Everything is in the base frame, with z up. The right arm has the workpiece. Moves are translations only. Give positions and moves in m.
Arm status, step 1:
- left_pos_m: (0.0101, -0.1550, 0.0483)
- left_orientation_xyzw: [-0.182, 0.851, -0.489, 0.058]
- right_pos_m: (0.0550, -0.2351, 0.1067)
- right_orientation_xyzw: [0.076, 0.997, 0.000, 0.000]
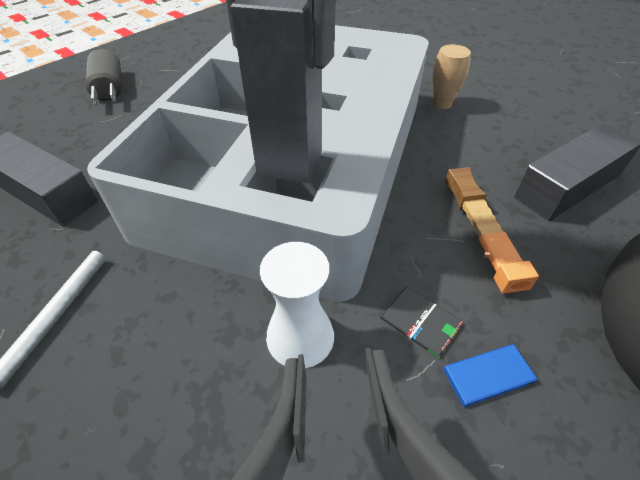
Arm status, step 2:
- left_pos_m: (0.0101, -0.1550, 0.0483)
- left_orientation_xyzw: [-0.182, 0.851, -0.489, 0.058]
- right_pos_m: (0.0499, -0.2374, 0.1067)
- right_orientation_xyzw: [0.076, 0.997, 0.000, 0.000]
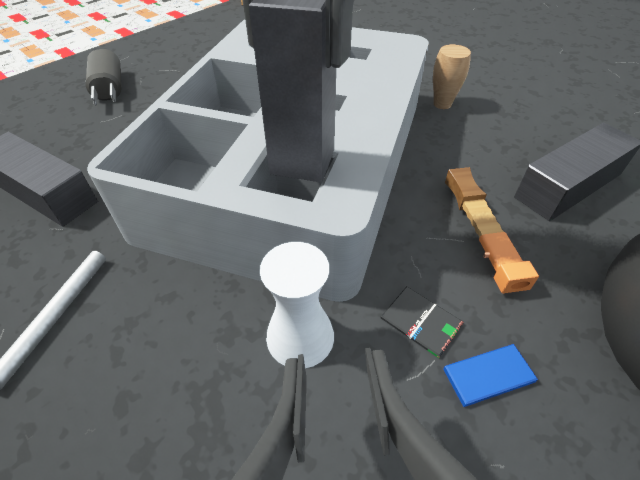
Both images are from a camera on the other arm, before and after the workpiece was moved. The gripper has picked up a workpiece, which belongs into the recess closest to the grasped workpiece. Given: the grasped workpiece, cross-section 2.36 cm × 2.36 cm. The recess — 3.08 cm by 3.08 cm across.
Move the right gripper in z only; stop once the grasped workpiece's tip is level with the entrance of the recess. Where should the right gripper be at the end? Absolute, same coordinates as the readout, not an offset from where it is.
(0.0499, -0.2374, 0.1057)
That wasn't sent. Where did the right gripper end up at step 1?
(0.0550, -0.2351, 0.1067)
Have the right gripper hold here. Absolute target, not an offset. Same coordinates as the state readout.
(0.0499, -0.2374, 0.1067)
